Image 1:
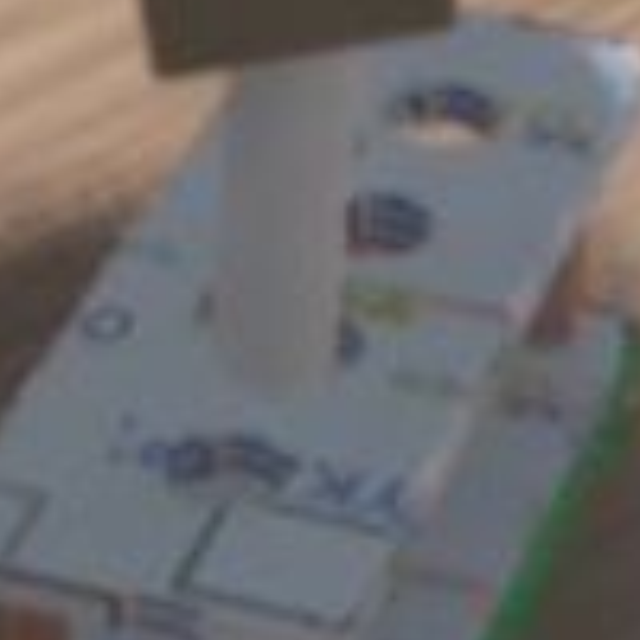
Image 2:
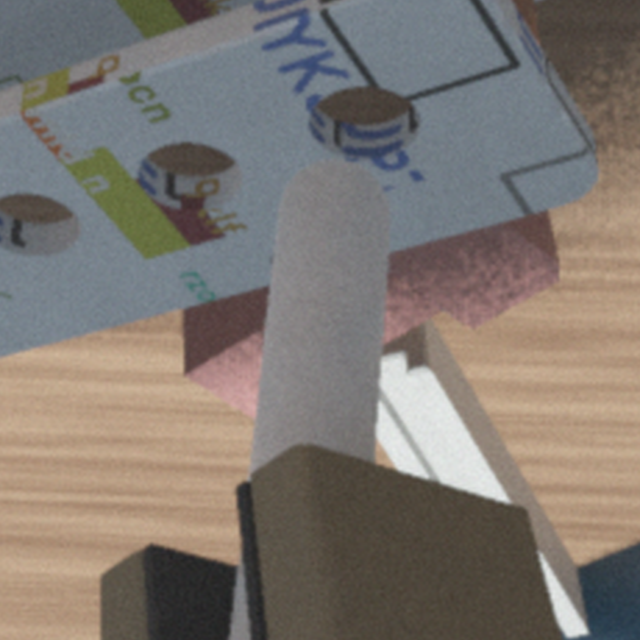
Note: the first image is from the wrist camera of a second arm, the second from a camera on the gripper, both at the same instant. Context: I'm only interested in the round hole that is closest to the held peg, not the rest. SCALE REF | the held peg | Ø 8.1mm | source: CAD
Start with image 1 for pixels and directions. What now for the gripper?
Tilt the held peg's back end 4 deg toward the camera, pivoting on its leading end. Shift the held peg 3 mm left. Then push it straight in.
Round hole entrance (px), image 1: (226, 470)
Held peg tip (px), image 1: (269, 389)
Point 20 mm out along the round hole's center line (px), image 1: (234, 212)
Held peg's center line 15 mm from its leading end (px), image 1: (284, 182)
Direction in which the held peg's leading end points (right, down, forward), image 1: [-0.05, 0.80, 0.60]
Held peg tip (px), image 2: (338, 172)
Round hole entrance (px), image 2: (364, 123)
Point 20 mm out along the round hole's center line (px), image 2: (368, 336)
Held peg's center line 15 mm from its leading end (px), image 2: (323, 340)
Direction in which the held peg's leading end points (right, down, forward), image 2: [0.20, -0.71, 0.67]
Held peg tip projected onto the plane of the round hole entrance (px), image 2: (337, 109)
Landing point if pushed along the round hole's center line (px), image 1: (266, 468)
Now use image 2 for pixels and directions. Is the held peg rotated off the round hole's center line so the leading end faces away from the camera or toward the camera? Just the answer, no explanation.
Toward
